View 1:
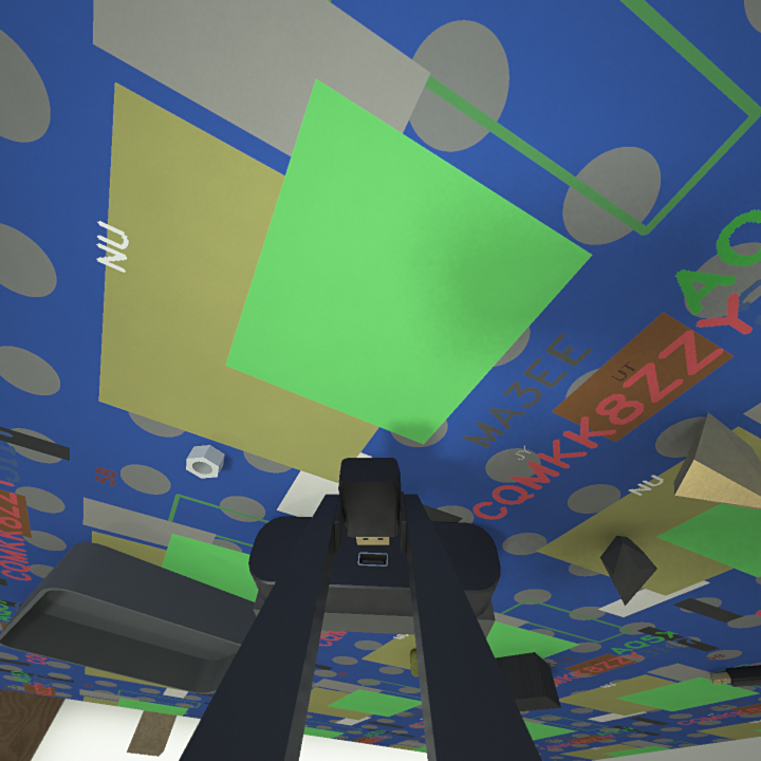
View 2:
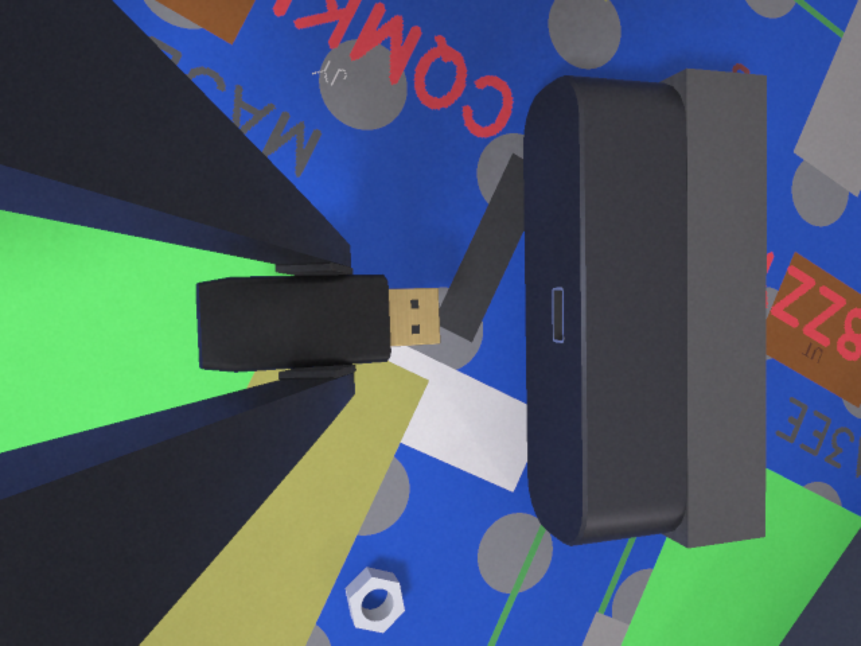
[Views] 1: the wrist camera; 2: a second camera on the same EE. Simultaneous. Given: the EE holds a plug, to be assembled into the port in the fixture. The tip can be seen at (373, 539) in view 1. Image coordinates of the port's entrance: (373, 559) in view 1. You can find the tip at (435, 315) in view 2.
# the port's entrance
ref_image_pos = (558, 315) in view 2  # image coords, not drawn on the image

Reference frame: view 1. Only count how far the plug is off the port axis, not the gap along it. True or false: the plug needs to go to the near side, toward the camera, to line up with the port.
False

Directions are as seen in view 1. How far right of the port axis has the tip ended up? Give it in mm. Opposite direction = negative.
0.3

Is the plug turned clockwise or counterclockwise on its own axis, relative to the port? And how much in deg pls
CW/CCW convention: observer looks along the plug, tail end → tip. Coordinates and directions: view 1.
Counterclockwise, 2 degrees

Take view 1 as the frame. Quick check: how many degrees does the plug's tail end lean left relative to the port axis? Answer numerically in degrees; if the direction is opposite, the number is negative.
1

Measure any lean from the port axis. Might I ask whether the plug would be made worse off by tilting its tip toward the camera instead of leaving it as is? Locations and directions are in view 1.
No

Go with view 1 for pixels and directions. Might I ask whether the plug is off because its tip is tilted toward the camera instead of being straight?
No
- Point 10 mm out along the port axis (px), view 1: (372, 547)
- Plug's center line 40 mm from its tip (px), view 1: (370, 485)
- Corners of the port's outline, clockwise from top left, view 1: (360, 553), (386, 554), (386, 565), (359, 564)
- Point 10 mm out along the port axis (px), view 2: (520, 316)
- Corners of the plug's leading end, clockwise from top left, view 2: (430, 288), (438, 287), (441, 343), (432, 343)
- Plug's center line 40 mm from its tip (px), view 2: (246, 324)
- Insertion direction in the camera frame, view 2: [0.96, -0.03, 0.29]
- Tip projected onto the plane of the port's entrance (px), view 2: (575, 311)
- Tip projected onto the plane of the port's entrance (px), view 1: (374, 580)
